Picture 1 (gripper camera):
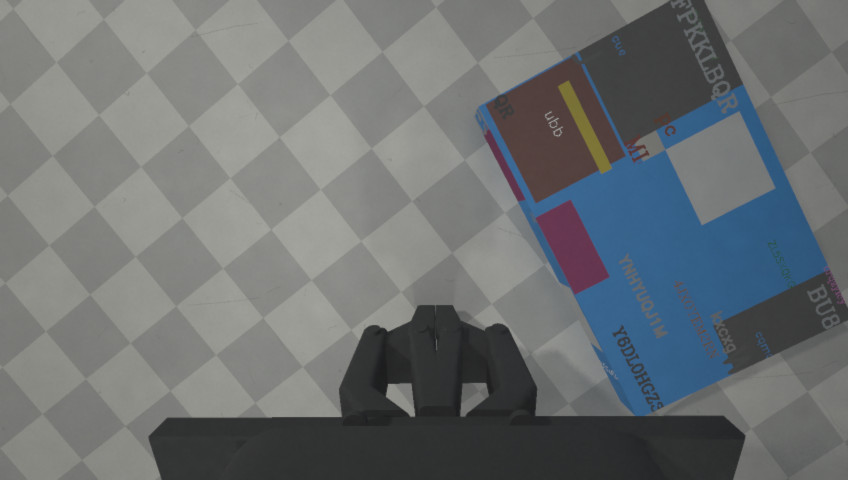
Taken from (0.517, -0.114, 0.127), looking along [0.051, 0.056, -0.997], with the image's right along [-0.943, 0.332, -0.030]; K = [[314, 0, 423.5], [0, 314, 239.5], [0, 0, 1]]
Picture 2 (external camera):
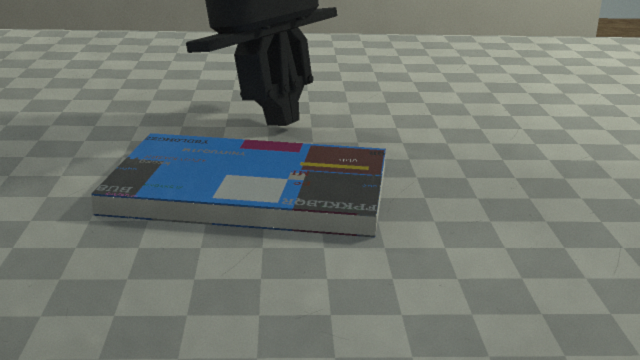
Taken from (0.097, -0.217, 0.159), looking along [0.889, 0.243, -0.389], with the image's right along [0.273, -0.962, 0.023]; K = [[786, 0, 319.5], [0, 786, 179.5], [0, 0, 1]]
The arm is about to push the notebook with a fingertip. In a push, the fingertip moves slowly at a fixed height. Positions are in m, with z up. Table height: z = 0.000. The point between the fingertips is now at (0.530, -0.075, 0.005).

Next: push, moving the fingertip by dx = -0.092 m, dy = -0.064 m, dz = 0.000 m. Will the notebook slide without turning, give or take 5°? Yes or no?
No

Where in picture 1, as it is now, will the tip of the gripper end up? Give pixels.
(611, 83)

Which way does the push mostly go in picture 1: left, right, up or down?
up

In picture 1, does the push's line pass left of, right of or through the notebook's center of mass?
Left of it

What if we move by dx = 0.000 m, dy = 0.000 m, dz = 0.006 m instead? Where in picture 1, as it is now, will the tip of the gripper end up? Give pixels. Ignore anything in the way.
(434, 327)

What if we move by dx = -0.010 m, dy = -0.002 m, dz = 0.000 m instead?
(457, 310)

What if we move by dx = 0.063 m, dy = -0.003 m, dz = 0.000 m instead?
(287, 365)

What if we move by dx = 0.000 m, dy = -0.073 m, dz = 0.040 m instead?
(344, 112)
